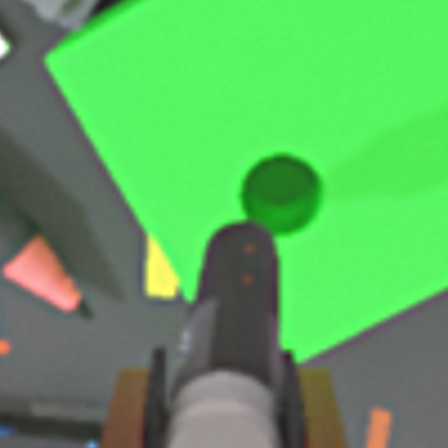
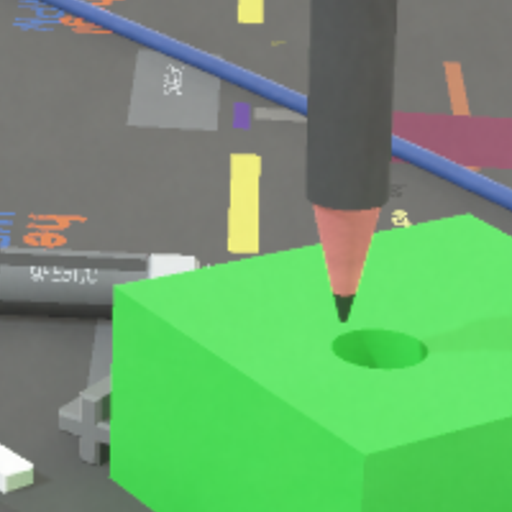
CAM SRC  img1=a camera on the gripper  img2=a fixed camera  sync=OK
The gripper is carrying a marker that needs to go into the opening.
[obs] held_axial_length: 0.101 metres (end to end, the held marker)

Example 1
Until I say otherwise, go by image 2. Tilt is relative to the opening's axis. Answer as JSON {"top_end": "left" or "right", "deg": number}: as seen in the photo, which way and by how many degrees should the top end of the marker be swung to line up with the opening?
{"top_end": "right", "deg": 2}

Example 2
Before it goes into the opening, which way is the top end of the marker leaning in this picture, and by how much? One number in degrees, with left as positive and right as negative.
2°

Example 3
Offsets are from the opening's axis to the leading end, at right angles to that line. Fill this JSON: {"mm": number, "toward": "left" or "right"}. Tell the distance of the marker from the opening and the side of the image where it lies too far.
{"mm": 6.2, "toward": "left"}

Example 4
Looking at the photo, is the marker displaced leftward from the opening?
Yes

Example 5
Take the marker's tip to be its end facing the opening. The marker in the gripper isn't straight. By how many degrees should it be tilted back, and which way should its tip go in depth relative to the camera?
2°, tip away from the camera

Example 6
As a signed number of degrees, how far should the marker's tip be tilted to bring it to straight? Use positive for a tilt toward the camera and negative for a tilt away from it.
-2°

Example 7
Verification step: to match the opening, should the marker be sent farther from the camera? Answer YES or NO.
YES

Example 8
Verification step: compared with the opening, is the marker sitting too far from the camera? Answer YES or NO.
NO
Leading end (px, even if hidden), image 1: (244, 227)
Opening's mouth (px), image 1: (281, 195)
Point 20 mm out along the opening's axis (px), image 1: (285, 225)
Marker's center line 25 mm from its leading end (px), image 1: (240, 264)
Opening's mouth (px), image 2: (379, 348)
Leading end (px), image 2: (343, 321)
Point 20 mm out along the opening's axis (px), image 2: (388, 235)
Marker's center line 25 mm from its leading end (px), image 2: (348, 173)
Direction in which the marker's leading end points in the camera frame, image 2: [-0.06, 0.90, 0.42]
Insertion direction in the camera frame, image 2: [-0.09, 0.89, 0.45]
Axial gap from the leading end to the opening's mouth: 6.6 mm
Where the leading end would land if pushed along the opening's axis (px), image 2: (340, 358)
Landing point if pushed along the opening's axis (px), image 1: (244, 217)

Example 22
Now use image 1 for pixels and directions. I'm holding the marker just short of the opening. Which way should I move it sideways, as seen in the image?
Right.

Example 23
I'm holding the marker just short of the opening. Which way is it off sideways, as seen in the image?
Left.

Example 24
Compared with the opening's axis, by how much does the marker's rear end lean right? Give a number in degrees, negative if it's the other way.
-1

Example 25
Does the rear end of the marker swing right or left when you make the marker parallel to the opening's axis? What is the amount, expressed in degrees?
Right, 1°
